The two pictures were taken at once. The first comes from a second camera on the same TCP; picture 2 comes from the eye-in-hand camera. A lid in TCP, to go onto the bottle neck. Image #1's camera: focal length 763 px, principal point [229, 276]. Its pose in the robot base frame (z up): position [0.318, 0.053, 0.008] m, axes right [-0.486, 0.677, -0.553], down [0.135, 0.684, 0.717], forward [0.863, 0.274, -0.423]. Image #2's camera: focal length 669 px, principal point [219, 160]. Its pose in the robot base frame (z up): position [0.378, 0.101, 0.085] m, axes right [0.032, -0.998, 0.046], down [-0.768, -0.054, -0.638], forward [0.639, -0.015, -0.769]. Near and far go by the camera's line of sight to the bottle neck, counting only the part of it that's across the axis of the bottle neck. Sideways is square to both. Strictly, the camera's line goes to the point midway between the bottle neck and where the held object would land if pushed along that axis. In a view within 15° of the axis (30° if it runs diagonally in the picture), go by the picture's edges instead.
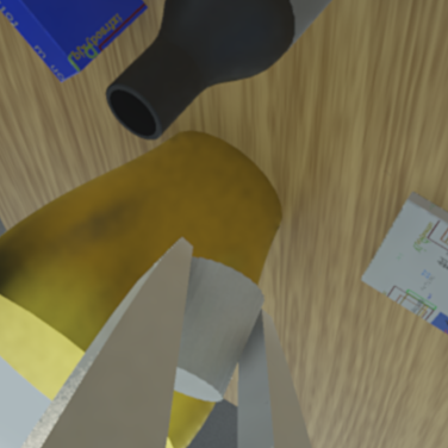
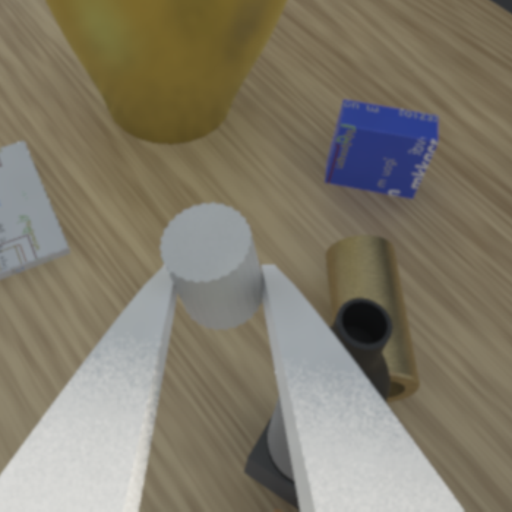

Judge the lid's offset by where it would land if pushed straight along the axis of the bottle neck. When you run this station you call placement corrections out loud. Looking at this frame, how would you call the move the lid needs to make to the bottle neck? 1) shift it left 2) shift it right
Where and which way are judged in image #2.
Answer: 2
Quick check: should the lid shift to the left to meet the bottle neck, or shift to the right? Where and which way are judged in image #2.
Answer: It should shift to the right.
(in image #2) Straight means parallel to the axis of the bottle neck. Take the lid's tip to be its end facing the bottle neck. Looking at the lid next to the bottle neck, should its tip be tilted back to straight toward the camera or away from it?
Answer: Its tip should be tilted back toward the camera.
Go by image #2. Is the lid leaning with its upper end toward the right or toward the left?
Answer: Its upper end is leaning toward the left.
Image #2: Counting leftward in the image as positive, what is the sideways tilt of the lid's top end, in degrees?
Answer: 12°
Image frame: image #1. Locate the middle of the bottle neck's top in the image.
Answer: [132, 113]
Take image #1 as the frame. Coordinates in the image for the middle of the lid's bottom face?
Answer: [220, 282]
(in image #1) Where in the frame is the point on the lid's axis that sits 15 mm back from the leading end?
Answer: [191, 346]
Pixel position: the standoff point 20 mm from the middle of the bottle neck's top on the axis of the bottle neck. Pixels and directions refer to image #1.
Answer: [69, 179]
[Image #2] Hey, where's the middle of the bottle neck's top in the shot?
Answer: [364, 322]
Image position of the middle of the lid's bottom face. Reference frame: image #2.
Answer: [223, 291]
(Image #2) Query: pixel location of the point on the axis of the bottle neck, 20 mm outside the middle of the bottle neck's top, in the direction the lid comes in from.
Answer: [383, 283]
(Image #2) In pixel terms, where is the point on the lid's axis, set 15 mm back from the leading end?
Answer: [211, 258]
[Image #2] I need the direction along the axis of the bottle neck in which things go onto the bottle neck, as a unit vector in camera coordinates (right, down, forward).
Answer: [-0.05, 0.64, 0.77]
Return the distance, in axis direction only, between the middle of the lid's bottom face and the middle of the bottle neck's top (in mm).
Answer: 13 mm
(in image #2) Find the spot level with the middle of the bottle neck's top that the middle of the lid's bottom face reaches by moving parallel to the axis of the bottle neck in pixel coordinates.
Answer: [220, 316]
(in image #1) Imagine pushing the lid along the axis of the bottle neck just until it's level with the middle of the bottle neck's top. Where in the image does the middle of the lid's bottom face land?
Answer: [254, 239]
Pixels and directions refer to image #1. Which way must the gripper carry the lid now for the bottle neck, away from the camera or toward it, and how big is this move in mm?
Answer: Toward the camera, 6 mm.
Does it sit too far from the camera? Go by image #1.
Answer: Yes.
